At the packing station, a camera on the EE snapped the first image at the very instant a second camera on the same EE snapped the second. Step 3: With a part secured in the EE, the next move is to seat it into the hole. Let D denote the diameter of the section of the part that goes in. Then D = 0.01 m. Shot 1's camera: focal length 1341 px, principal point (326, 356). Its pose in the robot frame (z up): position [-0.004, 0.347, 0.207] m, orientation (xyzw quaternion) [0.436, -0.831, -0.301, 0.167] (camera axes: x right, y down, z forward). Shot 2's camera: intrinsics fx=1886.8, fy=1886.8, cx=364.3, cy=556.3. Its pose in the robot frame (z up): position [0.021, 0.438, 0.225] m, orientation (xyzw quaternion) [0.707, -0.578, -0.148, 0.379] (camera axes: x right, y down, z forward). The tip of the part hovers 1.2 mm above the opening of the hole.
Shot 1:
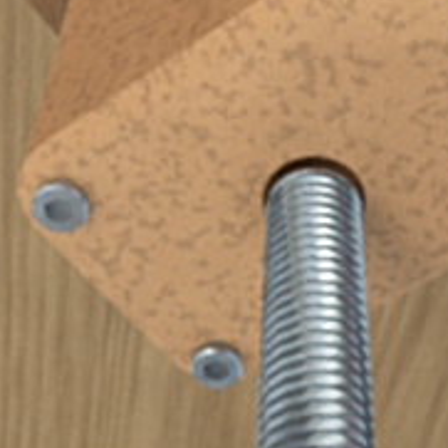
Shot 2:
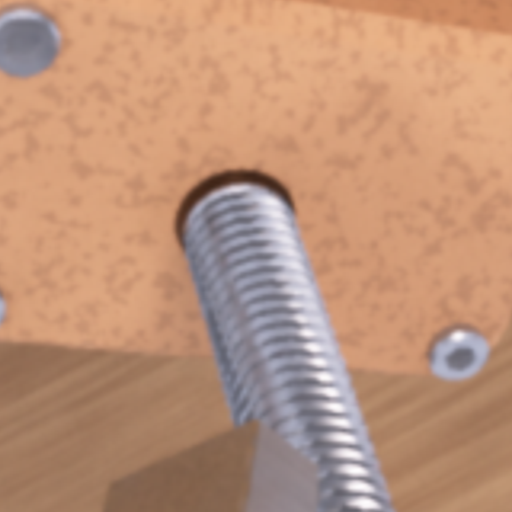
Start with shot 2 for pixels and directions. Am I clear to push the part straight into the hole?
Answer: Yes. It's lined up and straight, so slide it straight in.
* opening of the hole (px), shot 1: (313, 200)
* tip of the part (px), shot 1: (313, 207)
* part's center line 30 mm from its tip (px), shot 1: (314, 404)
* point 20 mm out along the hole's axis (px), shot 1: (315, 322)
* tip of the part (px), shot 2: (237, 228)
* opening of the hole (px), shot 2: (235, 220)
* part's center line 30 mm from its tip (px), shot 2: (309, 460)
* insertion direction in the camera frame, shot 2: [-0.23, -0.71, 0.67]
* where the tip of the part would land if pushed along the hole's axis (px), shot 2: (235, 220)
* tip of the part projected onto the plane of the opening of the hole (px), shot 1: (313, 200)
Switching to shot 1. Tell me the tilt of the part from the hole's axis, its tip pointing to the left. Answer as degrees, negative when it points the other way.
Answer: 0
